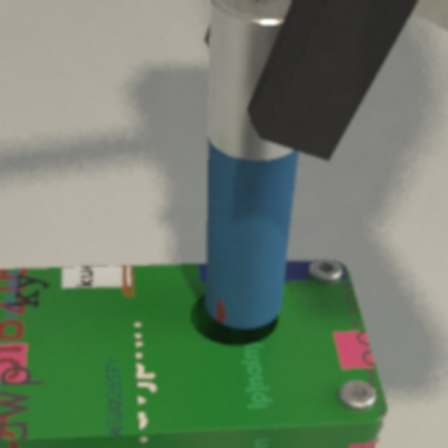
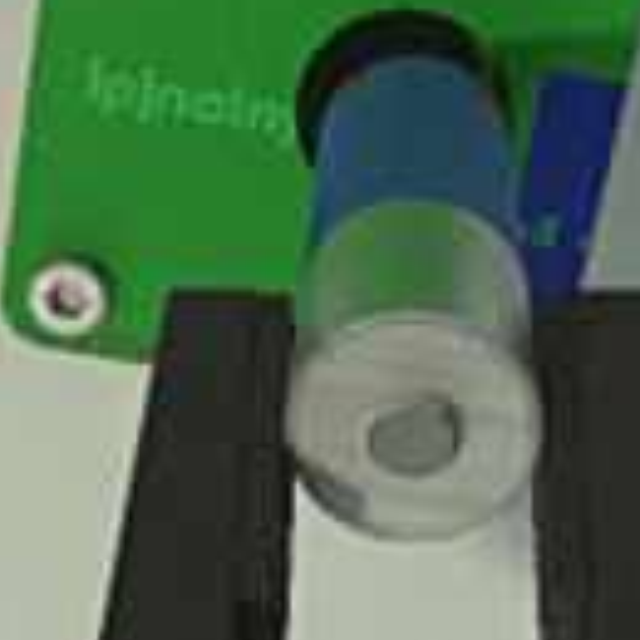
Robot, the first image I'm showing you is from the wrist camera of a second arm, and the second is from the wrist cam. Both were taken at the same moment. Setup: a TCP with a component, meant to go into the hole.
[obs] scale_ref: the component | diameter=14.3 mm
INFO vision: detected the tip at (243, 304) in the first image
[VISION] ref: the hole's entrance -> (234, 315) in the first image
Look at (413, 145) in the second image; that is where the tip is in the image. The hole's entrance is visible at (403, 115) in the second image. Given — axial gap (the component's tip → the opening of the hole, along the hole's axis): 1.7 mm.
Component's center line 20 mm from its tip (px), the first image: (249, 205)
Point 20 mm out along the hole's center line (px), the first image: (239, 218)
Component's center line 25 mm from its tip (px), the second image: (413, 265)
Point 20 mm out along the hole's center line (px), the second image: (402, 204)
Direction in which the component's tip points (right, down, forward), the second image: [0.00, -0.36, 0.93]
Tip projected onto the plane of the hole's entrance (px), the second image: (413, 138)
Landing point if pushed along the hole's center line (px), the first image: (242, 311)

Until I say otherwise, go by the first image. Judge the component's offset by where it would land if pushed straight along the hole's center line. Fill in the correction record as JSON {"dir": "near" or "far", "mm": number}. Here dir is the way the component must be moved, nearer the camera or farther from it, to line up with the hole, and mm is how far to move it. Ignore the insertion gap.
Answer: {"dir": "near", "mm": 1.3}

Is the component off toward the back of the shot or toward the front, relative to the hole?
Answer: Toward the back

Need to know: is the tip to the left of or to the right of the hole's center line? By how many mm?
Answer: 1.5 mm right
